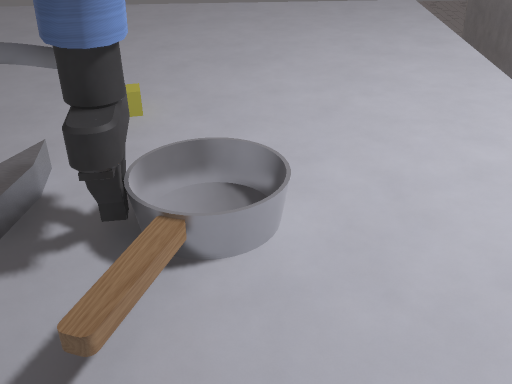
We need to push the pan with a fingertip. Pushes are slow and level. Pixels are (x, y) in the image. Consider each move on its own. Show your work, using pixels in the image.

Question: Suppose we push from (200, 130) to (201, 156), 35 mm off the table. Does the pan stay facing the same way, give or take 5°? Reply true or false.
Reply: Center of mass: (205, 207)
Looking along the push, its line passes 1 mm right of the center of mass.
That leaves almost no lever to turn it.
Answer: true

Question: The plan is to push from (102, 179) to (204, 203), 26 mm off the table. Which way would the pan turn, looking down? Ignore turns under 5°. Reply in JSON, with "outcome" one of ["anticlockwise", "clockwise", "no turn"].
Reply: Center of mass: (205, 207)
Looking along the push, its line passes 10 mm right of the center of mass.
Pushing on the right turns it counterclockwise.
Answer: {"outcome": "anticlockwise"}
